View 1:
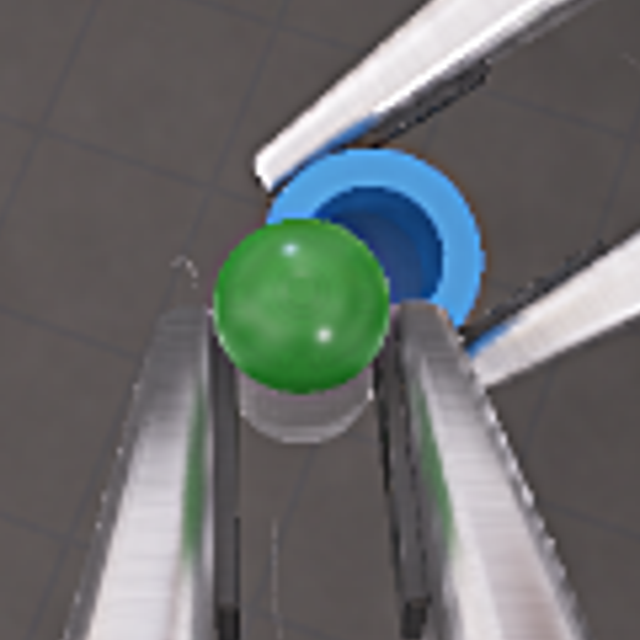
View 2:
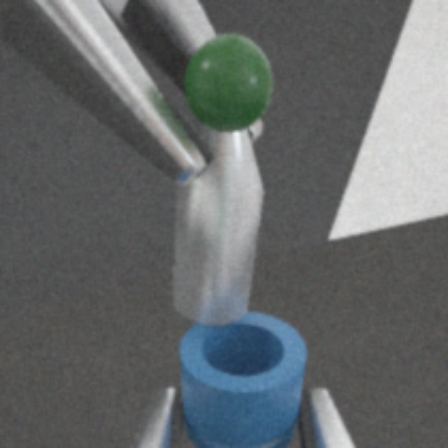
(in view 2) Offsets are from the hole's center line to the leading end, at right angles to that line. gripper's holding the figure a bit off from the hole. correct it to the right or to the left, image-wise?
to the right
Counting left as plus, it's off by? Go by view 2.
7.4 mm
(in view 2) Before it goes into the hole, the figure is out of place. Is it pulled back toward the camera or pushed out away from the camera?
Pushed out
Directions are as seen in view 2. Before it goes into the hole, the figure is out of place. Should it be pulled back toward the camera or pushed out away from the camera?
Pulled back
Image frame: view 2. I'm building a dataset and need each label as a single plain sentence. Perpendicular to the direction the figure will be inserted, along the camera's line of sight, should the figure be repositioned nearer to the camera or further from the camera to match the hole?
It should be repositioned nearer to the camera.
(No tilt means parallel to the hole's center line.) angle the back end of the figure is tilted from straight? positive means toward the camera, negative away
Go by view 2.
-2°
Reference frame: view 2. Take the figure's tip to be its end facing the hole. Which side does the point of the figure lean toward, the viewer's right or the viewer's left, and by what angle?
The viewer's left, 4°
